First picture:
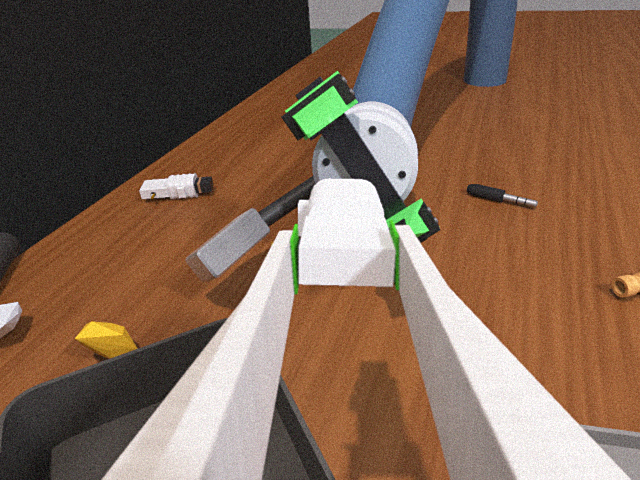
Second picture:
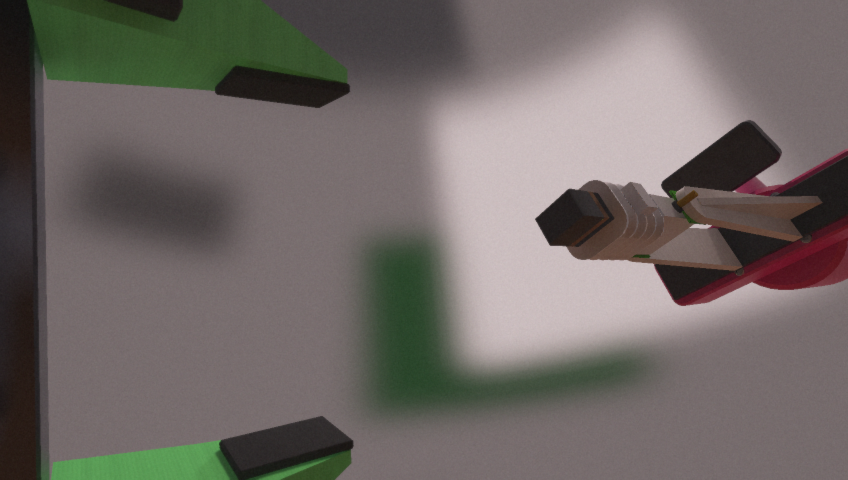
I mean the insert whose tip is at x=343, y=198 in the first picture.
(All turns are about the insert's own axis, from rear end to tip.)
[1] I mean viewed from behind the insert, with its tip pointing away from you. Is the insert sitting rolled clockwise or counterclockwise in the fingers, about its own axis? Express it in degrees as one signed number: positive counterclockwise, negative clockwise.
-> -4
